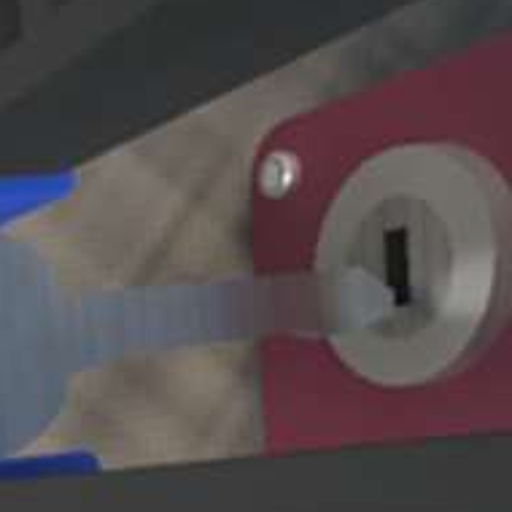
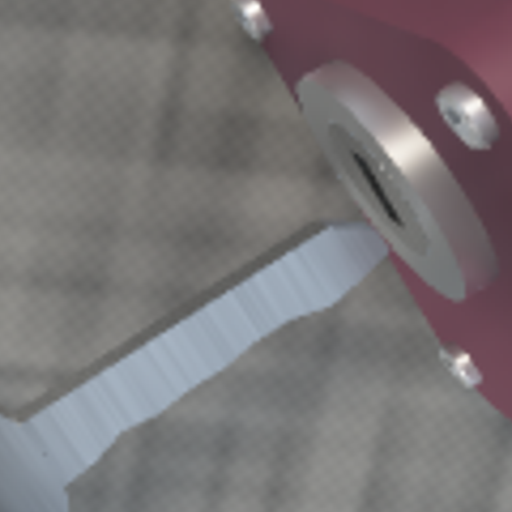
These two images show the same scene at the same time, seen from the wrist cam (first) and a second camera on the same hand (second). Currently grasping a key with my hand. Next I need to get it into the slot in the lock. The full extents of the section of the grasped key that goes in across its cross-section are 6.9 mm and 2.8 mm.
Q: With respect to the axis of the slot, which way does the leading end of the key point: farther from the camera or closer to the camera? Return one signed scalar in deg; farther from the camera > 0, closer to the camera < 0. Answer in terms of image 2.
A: 1
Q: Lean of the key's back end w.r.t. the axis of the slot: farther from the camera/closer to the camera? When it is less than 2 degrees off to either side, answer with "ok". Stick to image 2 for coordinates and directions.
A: ok
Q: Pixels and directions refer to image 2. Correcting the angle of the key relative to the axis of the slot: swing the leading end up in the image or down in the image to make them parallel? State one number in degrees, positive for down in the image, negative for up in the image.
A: 1
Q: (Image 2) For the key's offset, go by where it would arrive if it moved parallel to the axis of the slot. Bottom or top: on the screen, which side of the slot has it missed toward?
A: bottom
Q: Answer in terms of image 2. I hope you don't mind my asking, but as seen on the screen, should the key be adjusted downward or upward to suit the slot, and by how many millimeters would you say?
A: Upward, 3.1 mm
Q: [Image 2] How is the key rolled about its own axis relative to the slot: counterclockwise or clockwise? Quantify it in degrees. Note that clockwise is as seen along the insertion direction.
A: counterclockwise, 2 degrees
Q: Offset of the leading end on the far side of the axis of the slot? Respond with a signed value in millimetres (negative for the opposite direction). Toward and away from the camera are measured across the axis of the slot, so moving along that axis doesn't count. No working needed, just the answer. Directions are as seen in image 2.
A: 1.1
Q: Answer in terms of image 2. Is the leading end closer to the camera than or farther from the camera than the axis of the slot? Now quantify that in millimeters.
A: farther, 1.1 mm
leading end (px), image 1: (381, 305)
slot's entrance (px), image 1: (397, 267)
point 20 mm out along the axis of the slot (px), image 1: (195, 286)
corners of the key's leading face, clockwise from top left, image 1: (369, 296), (392, 290), (394, 313), (371, 319)
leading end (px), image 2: (376, 236)
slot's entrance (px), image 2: (377, 188)
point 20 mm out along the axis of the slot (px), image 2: (161, 321)
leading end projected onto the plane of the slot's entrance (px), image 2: (399, 222)
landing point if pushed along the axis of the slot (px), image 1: (402, 303)
